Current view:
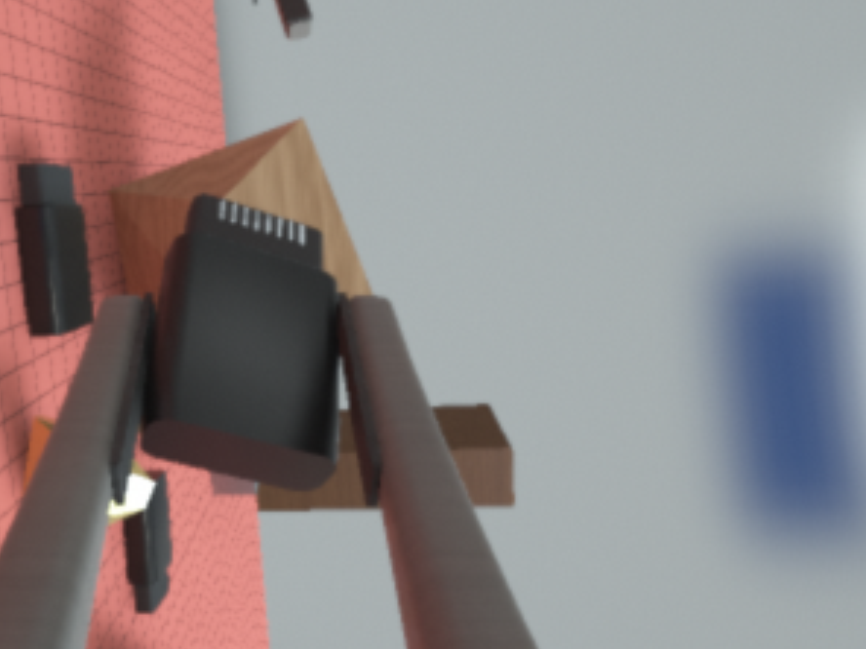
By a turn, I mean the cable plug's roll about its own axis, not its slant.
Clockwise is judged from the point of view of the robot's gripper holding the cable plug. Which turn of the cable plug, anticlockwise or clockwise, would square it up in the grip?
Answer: Anticlockwise
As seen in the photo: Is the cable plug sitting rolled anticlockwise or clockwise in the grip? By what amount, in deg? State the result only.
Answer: Clockwise, 21°
